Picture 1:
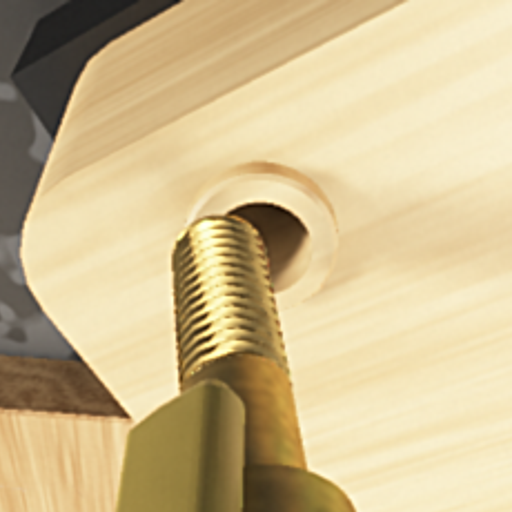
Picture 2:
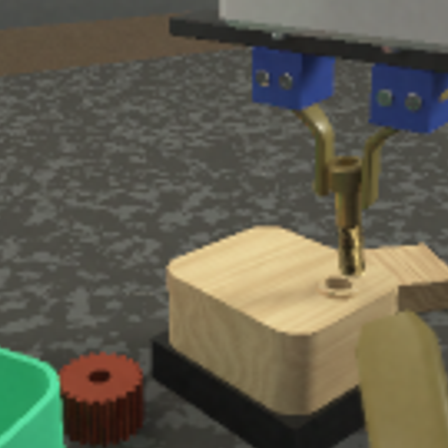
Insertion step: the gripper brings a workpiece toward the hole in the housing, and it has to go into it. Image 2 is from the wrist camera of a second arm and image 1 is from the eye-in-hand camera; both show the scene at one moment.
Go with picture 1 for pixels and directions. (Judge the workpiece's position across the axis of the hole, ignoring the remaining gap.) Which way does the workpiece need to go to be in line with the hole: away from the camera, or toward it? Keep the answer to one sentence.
It needs to go away from the camera.

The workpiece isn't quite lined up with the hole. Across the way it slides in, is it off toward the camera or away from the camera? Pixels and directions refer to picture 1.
toward

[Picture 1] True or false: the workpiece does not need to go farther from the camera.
False

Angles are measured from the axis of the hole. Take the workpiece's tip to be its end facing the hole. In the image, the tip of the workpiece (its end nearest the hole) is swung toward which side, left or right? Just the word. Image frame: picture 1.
left

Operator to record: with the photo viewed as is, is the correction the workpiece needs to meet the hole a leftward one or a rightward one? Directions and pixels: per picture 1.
Rightward

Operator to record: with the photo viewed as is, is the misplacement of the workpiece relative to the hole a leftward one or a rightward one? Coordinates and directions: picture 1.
Leftward

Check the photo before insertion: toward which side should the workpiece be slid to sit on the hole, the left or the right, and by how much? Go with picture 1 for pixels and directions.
The right, 3 mm
